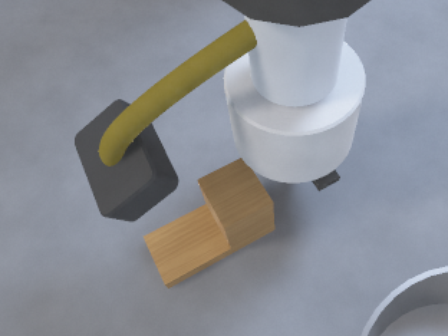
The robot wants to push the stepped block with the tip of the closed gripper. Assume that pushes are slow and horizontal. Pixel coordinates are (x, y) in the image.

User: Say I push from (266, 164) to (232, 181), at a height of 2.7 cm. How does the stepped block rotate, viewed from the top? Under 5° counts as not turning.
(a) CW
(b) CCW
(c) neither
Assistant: b
